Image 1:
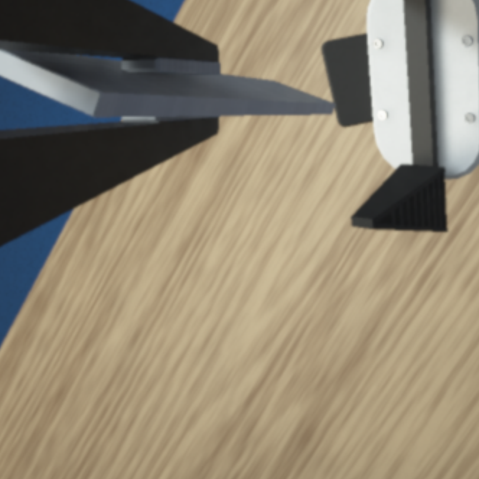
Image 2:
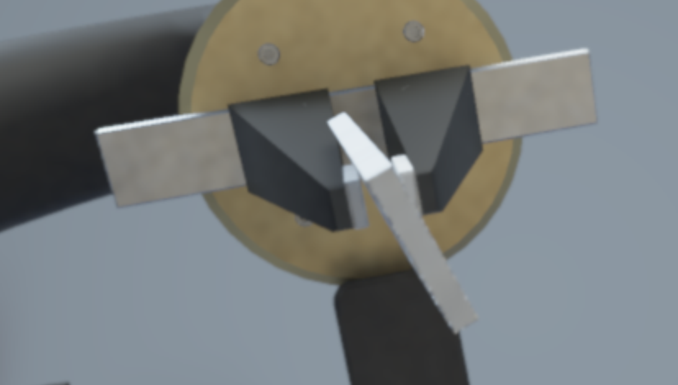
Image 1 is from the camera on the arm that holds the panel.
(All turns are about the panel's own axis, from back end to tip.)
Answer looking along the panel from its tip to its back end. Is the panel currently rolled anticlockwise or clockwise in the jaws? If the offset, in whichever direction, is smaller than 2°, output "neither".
anticlockwise
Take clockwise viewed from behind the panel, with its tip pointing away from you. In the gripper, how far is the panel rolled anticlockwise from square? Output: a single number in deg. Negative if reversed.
-18.8
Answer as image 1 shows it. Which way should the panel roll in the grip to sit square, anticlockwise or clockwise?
anticlockwise
